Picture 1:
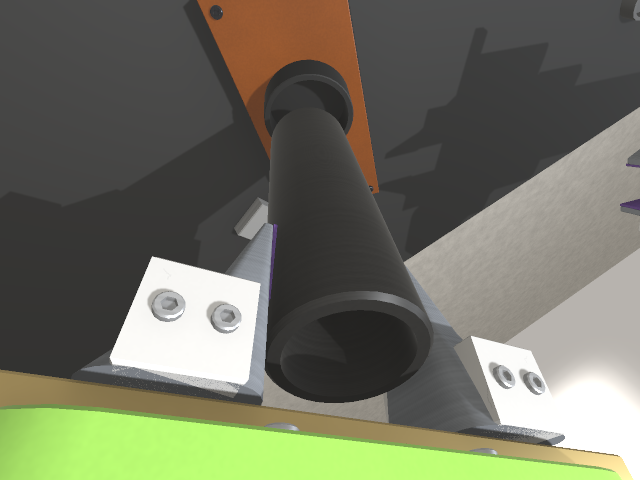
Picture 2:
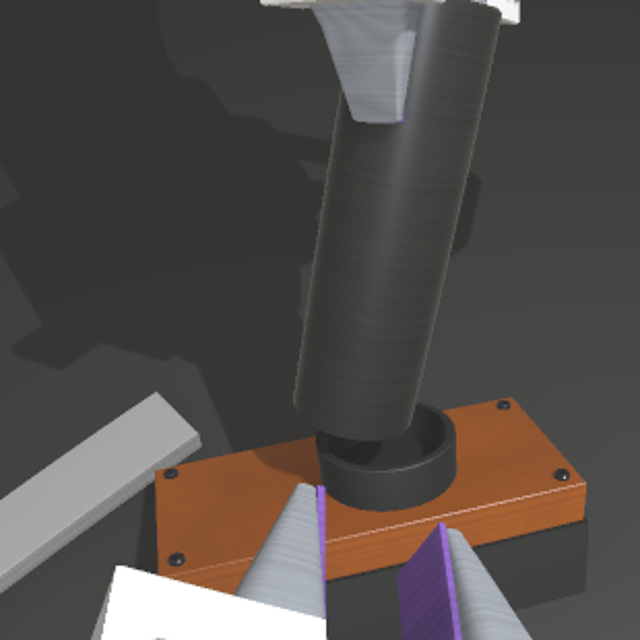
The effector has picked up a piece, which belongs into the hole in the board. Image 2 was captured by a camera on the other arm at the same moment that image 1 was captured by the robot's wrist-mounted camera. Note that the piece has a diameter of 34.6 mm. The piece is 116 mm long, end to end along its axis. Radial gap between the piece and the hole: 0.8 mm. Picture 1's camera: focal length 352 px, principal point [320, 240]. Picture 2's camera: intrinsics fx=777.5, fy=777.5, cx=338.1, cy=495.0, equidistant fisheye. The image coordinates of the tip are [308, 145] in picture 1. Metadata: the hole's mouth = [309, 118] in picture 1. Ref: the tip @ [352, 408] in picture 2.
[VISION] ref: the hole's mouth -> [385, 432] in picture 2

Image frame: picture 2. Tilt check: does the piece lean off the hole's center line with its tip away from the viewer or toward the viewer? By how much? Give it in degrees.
1° away

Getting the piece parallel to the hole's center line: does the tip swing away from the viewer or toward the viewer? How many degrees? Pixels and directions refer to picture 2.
1° toward

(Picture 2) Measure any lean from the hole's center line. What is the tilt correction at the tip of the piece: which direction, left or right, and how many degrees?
Right, 15°

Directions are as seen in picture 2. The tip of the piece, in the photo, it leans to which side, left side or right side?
left

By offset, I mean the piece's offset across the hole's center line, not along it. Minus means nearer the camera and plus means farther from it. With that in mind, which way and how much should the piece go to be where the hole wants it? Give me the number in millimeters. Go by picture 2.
-1.5 mm

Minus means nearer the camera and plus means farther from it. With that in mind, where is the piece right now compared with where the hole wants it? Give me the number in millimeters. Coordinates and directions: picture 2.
+1.5 mm

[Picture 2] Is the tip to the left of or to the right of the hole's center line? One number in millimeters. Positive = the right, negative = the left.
-8.6

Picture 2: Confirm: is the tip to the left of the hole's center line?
Yes
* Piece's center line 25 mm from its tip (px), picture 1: [312, 168]
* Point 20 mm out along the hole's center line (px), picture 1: [312, 144]
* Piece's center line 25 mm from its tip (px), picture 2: [367, 329]
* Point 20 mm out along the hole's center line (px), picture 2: [379, 371]
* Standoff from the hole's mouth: 8.2 mm
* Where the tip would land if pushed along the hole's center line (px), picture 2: [355, 432]
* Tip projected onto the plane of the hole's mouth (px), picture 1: [307, 135]

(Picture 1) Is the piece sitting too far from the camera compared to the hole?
Yes

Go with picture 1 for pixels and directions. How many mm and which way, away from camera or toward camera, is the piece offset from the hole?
8.6 mm away from the camera.
